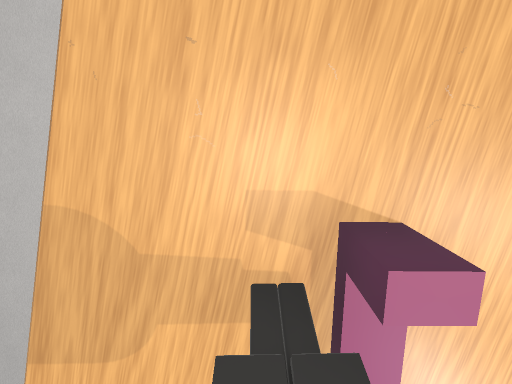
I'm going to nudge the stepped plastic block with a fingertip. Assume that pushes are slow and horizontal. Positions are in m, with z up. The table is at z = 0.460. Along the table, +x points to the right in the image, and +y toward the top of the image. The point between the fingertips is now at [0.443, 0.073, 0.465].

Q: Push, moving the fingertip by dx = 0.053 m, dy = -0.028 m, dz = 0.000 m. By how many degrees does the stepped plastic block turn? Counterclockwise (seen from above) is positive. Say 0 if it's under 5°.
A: 43

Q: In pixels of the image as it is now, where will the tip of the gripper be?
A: [384, 354]
